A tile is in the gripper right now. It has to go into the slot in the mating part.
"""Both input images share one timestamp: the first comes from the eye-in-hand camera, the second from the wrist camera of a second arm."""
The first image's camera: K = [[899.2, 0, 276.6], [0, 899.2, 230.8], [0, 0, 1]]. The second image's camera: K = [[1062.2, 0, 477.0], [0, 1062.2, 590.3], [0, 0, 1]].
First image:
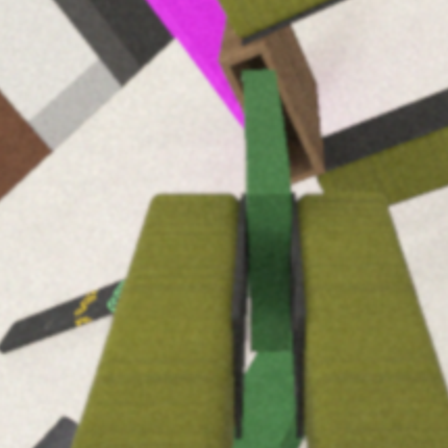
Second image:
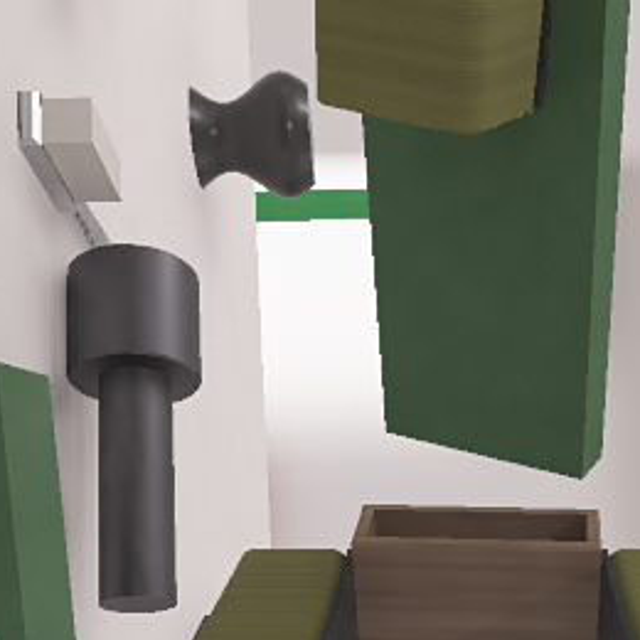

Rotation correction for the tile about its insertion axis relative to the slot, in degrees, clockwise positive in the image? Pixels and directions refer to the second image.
-24
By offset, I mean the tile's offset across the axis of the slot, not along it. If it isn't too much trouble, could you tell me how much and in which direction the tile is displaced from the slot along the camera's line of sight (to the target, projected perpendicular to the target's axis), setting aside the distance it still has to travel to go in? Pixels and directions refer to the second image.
1.8 mm away from the camera
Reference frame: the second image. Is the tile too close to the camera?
No.
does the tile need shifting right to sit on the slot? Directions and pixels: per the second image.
no
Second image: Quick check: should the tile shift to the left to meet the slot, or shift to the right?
It should shift to the left.
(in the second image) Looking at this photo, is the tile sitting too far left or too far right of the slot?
It's sitting too far right.
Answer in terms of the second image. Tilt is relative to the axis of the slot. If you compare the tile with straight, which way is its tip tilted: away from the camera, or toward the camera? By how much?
Away from the camera, 3 degrees
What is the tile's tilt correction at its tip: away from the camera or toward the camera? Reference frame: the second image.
The tip needs 3° toward the camera.
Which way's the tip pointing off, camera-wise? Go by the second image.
Away from the camera.
